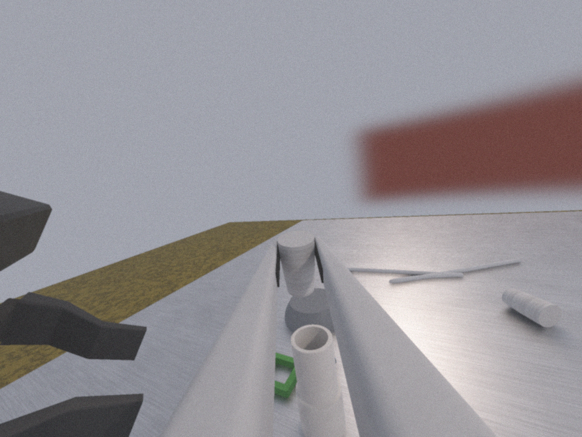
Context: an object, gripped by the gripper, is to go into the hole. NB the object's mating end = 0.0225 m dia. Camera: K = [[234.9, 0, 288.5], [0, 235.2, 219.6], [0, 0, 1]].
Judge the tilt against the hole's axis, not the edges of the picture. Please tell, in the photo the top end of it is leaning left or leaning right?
right
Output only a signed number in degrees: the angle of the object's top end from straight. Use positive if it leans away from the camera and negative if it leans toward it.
-10
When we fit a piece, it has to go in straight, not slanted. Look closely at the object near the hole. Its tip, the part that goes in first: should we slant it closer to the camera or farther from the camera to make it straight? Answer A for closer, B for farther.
A
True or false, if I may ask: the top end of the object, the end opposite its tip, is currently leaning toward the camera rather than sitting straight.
True
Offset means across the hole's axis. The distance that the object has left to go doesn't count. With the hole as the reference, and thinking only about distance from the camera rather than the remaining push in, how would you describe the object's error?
Further from the camera than the target
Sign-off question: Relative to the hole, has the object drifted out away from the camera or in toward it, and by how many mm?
Out away from the camera, 11.7 mm
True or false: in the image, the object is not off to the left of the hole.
False
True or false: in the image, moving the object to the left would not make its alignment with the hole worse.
False
